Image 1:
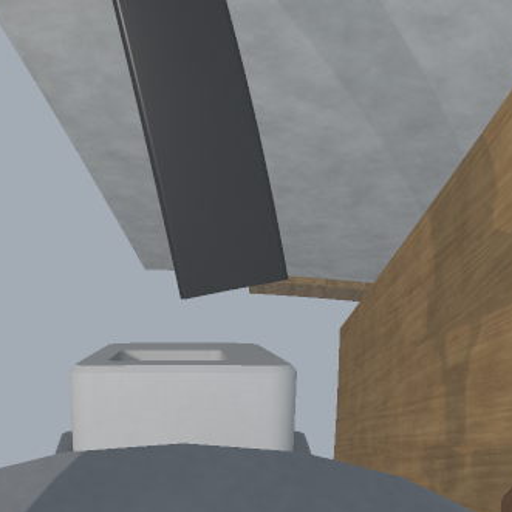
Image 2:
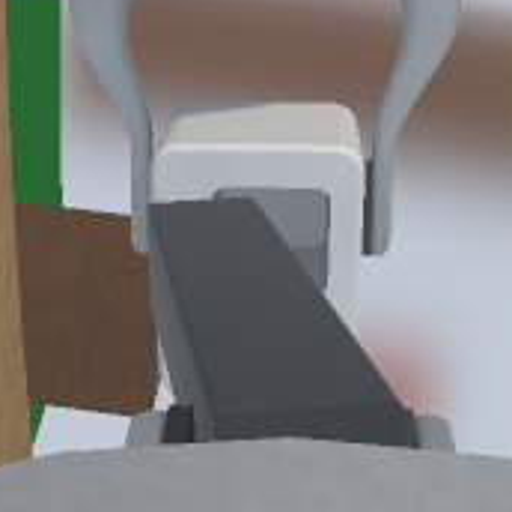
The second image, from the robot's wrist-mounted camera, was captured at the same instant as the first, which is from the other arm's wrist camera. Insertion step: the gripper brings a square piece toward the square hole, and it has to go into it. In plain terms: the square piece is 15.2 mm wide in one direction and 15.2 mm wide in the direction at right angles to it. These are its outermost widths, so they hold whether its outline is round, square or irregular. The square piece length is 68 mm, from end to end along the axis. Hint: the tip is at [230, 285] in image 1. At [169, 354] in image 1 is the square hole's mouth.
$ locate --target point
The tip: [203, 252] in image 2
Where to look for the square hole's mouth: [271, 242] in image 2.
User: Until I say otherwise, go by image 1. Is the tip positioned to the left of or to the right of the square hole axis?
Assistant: right

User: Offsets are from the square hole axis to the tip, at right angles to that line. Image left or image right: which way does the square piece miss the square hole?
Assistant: Image right
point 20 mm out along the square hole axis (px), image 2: [267, 300]

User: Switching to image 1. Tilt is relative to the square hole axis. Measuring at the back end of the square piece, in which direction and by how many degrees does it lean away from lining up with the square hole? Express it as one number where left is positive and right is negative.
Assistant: +11.8°

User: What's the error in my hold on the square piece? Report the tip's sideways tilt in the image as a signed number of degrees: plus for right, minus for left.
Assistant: 11.8°

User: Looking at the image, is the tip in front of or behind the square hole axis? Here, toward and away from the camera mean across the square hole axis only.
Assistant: in front

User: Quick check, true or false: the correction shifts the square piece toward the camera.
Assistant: False
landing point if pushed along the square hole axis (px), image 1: [229, 356]
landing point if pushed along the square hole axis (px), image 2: [209, 224]
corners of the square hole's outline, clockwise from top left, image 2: [211, 187], [331, 188], [327, 296], [213, 294]
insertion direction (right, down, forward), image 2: [-0.02, -0.57, 0.82]

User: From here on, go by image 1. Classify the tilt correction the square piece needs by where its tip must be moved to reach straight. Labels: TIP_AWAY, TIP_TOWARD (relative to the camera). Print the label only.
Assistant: TIP_TOWARD

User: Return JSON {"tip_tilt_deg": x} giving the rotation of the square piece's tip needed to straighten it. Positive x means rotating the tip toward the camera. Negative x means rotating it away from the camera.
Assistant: {"tip_tilt_deg": 6.7}
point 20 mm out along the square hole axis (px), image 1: [169, 227]

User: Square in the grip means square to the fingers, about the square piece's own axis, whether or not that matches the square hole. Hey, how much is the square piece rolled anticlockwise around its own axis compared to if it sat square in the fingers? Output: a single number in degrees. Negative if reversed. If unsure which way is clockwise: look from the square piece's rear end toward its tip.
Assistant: 0.7
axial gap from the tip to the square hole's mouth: 10.9 mm
